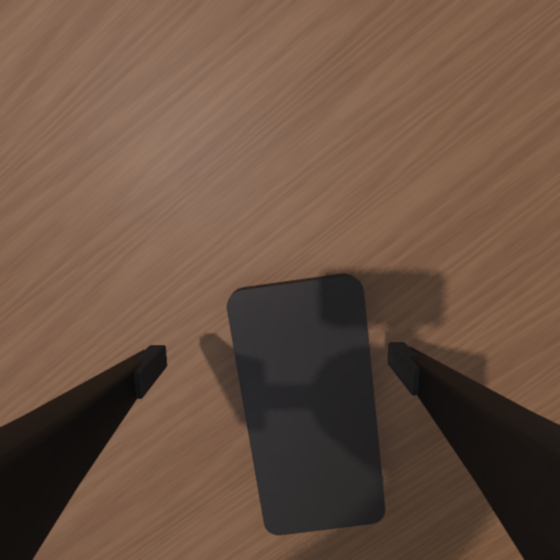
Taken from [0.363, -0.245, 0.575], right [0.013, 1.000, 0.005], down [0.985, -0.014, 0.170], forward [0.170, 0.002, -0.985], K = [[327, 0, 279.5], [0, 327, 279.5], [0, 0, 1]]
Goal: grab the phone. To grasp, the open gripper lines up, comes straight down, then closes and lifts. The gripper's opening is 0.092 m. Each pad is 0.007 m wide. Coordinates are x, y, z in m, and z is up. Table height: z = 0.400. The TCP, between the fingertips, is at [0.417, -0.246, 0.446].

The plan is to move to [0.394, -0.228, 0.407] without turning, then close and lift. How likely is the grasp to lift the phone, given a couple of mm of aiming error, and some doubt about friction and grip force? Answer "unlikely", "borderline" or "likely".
unlikely

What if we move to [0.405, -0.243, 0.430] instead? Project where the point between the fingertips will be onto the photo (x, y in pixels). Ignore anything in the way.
[282, 315]

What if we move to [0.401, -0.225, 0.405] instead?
[316, 294]

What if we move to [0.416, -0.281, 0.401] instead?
[213, 321]

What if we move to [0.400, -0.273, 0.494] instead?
[171, 366]
